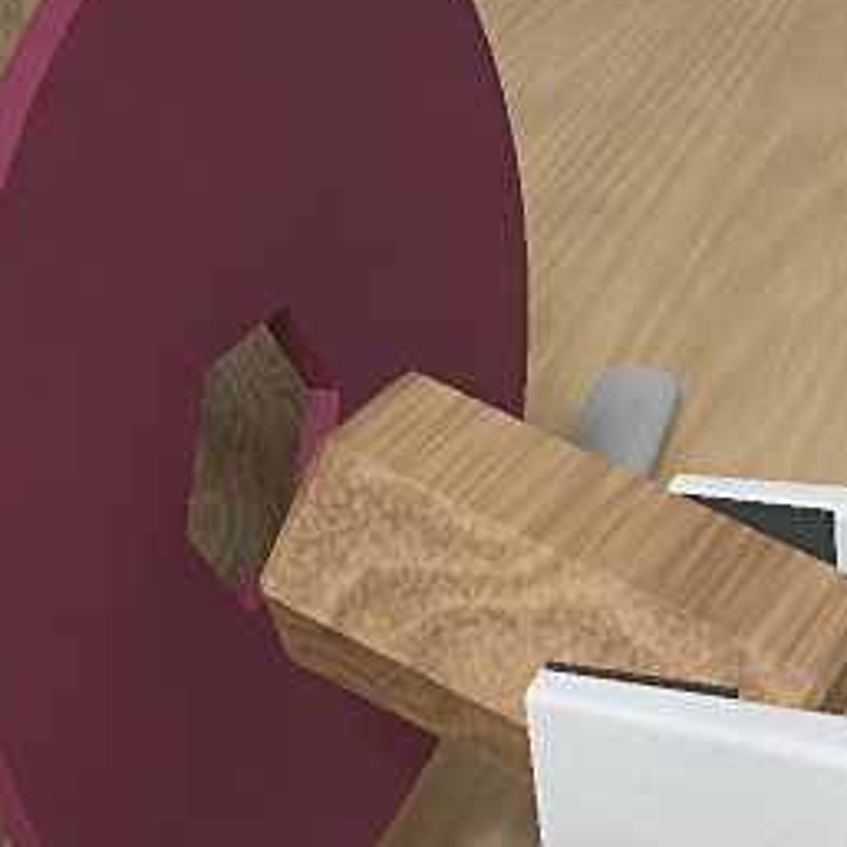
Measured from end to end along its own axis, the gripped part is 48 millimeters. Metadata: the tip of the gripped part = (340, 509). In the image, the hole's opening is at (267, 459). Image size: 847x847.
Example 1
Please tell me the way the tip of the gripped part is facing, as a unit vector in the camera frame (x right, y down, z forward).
[-0.88, -0.40, 0.25]
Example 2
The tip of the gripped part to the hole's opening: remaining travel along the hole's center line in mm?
10.3 mm
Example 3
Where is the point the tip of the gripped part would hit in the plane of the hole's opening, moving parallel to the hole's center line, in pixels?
(242, 497)
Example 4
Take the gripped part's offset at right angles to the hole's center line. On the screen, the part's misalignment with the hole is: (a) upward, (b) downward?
(b) downward
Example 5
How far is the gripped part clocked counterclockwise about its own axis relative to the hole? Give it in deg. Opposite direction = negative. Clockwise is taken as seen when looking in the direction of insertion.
0
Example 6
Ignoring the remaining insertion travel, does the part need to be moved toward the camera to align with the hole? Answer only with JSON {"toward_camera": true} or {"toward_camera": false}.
{"toward_camera": false}
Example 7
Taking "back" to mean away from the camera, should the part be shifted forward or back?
back
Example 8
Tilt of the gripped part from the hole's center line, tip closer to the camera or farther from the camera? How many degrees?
Closer, 6°
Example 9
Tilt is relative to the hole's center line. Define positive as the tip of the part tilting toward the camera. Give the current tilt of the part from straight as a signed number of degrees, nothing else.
6
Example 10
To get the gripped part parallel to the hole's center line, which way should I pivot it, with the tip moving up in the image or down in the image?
Down
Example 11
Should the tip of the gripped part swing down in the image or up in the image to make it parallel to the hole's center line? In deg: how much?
Down, 18°
